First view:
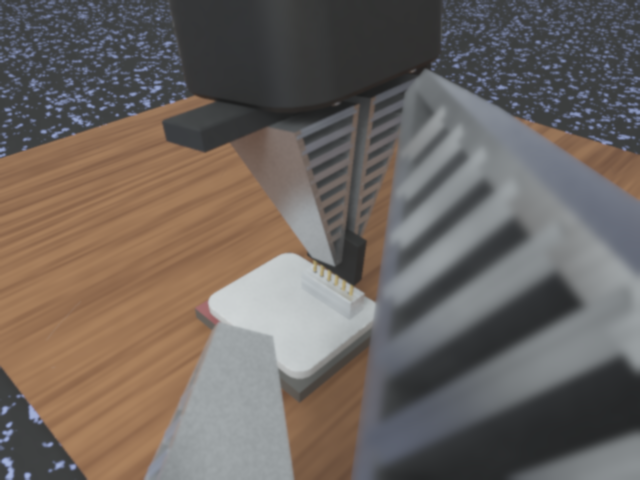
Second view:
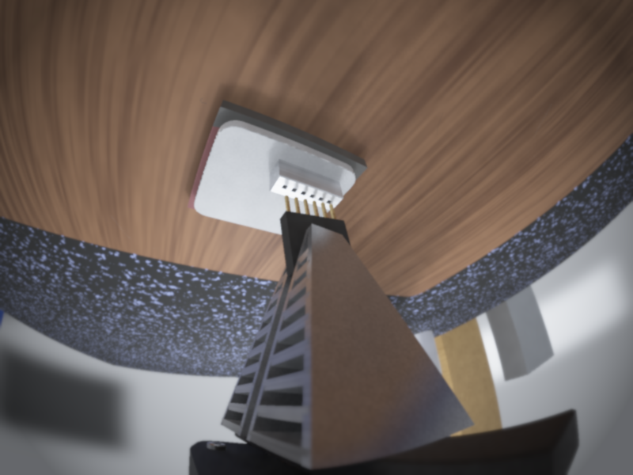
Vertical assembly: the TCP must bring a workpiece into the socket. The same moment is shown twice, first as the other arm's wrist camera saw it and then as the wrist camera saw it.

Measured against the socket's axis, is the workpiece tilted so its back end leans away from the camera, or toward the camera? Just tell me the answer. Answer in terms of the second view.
away
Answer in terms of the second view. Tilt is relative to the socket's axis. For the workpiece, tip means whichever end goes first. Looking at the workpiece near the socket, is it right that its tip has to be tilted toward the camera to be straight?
No
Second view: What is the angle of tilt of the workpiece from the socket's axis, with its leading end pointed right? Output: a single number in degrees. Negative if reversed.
-3
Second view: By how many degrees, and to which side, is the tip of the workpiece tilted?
3° to the left
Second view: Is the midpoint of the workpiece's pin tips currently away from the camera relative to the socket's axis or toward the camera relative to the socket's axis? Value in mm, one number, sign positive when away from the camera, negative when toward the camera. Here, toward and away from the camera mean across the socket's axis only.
2
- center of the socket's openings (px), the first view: (332, 281)
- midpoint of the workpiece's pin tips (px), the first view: (332, 282)
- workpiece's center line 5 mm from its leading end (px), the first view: (333, 273)
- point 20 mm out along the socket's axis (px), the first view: (333, 238)
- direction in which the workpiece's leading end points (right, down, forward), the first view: [-0.04, 0.73, 0.68]
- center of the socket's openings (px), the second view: (307, 194)
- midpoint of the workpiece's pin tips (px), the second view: (309, 200)
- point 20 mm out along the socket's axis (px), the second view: (314, 244)
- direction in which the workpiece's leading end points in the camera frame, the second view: [-0.17, -0.87, 0.46]
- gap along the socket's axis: 1 mm
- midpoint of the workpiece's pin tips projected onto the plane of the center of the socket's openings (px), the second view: (309, 198)
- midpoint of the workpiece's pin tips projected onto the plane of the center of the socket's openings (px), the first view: (332, 284)
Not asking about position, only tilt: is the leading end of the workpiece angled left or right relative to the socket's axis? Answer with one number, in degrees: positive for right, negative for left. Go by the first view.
-2
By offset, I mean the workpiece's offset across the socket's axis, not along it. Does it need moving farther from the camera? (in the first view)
Yes.
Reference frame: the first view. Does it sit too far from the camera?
No.
